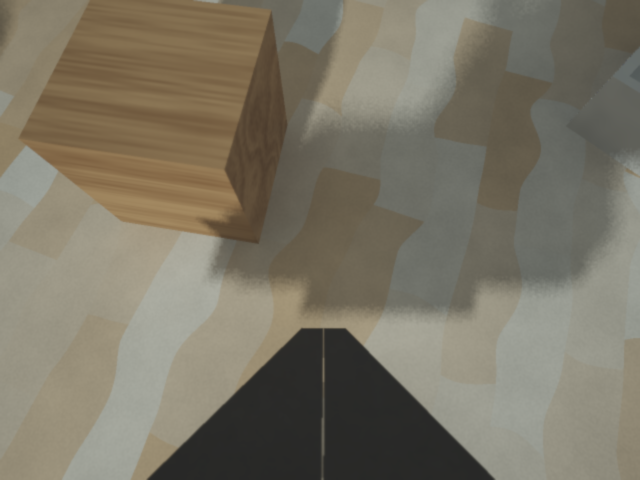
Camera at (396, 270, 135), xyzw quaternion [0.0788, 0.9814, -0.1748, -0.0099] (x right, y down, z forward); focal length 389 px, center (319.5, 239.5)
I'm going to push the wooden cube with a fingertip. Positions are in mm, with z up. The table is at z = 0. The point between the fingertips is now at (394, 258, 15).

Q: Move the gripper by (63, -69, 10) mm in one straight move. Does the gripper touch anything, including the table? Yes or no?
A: Yes

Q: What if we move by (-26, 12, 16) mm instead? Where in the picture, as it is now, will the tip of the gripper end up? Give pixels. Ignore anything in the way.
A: (432, 362)
